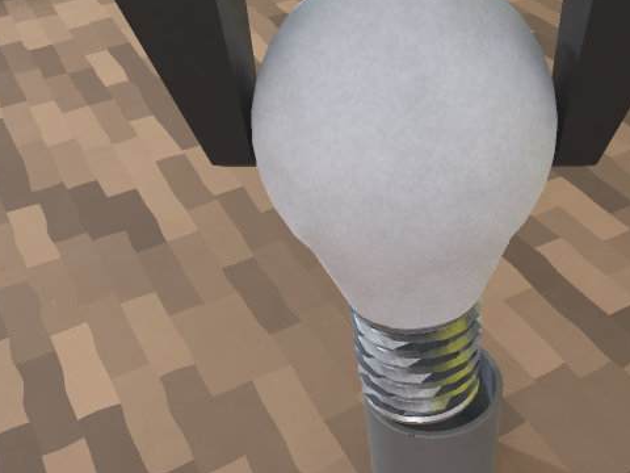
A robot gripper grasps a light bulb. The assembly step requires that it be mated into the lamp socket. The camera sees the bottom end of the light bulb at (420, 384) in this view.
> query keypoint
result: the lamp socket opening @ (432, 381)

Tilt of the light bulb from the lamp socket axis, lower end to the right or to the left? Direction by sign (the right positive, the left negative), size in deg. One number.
+2
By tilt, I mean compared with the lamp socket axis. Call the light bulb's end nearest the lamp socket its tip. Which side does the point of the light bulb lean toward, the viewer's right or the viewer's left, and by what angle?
The viewer's right, 2°
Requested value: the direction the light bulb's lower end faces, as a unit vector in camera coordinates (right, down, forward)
[0.06, 0.72, 0.69]
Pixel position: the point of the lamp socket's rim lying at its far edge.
(431, 336)
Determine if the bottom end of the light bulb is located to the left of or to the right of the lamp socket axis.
left
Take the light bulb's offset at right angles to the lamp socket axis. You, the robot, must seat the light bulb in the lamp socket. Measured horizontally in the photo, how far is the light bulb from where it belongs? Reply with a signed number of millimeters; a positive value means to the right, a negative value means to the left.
-3 mm
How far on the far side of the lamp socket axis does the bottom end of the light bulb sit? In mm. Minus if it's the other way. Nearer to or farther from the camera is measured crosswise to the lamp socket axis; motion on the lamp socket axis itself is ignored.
-2
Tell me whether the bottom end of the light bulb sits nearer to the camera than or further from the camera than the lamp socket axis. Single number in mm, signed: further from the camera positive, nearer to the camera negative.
-2
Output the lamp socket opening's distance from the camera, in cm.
15.5 cm
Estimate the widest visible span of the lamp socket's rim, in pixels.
127 px
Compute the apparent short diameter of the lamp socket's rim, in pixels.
95 px
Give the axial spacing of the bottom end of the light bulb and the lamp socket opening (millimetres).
1 mm
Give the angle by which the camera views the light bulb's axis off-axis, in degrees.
46°
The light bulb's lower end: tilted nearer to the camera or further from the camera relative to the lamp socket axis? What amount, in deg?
nearer, 5°
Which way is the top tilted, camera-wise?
Away from the camera.
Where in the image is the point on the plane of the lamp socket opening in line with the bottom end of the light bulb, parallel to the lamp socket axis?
(420, 387)
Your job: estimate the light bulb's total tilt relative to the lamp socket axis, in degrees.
5°
